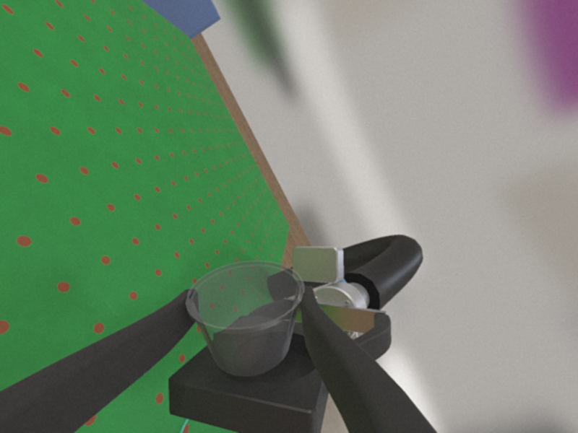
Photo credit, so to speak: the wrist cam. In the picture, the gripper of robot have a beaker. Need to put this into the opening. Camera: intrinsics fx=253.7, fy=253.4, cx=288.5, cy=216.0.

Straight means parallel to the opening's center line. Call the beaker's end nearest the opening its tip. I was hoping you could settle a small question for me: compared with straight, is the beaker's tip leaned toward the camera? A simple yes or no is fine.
No
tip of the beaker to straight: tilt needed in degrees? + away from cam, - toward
-16°
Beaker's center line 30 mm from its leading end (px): (247, 292)
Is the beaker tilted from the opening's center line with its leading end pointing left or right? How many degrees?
Right, 2°
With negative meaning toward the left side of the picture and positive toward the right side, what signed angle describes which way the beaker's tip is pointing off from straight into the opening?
+2°
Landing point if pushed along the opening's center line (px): (252, 364)
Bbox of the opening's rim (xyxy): [232, 331, 321, 382]
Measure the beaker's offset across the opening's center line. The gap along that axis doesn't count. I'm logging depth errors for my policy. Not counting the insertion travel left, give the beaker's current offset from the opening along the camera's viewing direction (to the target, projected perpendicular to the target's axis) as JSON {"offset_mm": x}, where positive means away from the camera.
{"offset_mm": -9}
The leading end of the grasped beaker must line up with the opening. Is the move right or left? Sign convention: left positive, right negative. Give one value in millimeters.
-14
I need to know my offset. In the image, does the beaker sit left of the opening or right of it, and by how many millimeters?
Left of it, 14 mm
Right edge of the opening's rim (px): (320, 349)
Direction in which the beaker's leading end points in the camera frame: [0.03, 0.95, 0.31]
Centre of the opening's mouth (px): (277, 352)
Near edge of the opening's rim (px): (280, 382)
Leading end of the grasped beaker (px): (251, 342)
